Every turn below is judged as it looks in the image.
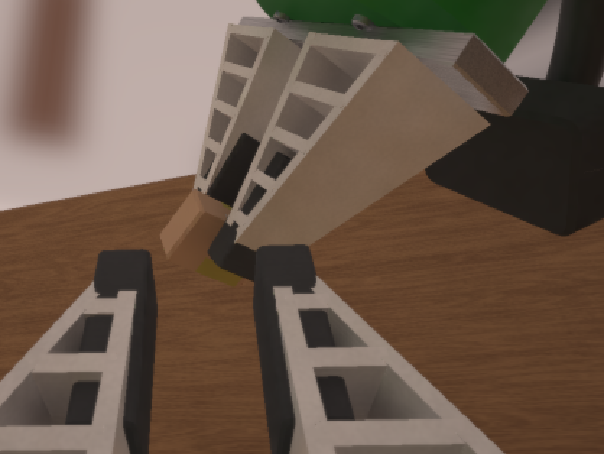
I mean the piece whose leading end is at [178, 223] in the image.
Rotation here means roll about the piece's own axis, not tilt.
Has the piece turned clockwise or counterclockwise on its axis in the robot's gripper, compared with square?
clockwise
